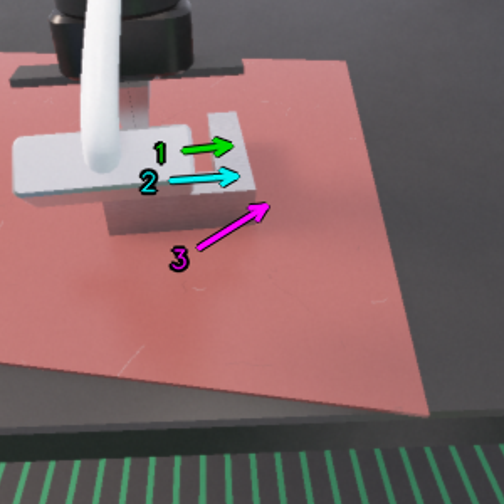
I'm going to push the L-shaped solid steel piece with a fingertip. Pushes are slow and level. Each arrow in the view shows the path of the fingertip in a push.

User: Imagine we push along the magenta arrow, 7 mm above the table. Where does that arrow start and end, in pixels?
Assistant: From (199, 247) to (265, 206)

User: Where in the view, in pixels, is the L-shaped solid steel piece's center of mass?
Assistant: (204, 178)

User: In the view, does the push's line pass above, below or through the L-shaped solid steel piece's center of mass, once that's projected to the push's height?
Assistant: Below it

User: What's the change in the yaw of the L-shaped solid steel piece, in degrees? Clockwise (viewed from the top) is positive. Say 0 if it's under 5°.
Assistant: -14
